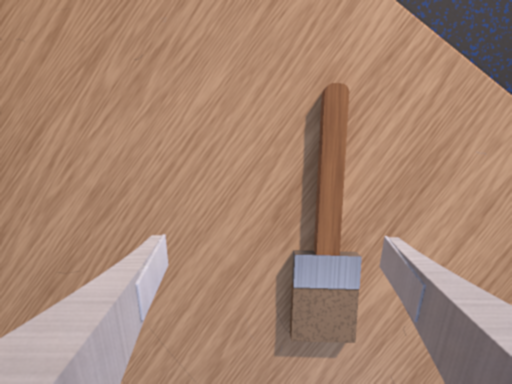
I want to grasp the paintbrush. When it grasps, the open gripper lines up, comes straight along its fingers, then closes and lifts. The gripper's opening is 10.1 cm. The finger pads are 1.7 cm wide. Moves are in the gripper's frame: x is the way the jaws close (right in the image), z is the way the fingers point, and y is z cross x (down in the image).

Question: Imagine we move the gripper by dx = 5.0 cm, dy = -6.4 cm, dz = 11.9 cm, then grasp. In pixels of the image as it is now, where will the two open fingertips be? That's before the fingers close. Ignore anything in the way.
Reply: [267, 92] and [402, 94]

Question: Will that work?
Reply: Yes

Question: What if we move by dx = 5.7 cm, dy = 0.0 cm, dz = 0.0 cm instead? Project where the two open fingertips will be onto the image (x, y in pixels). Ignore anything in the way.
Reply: [288, 250] and [501, 252]

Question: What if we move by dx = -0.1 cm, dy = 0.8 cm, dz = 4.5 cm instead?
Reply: [184, 222] and [349, 224]
